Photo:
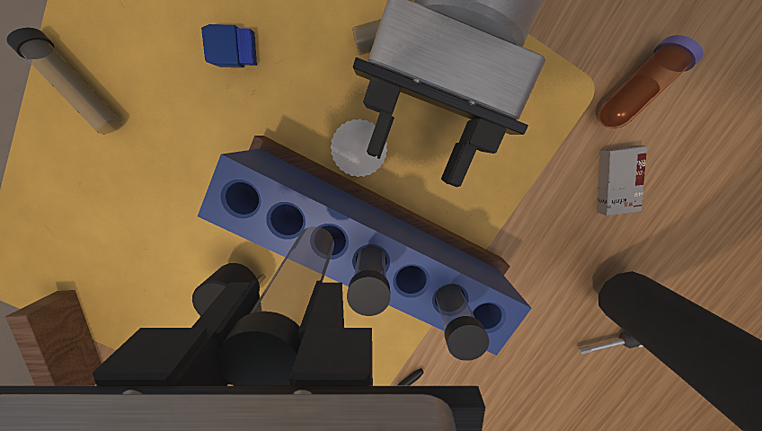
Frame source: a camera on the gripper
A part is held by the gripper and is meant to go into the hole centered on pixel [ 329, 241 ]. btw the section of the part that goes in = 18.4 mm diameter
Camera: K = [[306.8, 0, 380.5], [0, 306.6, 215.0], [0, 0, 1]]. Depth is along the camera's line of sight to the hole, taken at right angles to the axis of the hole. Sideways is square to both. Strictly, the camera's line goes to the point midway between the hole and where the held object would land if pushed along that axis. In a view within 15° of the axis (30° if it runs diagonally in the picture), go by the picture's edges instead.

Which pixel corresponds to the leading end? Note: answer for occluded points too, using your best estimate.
(316, 242)
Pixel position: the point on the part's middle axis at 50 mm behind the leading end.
(288, 302)
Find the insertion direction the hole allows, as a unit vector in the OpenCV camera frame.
[0.00, -0.26, 0.96]
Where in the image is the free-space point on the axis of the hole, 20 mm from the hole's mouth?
(323, 254)
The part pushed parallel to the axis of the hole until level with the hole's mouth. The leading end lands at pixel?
(327, 222)
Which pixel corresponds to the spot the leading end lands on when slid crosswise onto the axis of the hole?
(318, 265)
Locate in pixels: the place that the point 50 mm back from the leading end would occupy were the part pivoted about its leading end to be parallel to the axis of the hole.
(287, 292)
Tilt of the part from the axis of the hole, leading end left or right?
left
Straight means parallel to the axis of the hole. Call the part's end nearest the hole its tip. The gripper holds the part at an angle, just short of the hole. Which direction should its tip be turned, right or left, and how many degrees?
Right, 2.1 degrees
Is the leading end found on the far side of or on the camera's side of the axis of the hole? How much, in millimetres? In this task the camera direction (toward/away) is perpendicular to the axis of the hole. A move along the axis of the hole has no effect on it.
camera's side, 11.0 mm
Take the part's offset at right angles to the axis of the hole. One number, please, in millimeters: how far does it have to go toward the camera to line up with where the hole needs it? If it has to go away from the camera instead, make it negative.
-11.0 mm
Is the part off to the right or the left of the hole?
It's off to the left.
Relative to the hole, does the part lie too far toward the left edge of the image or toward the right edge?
It lies too far toward the left edge.
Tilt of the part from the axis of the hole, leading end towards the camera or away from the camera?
towards
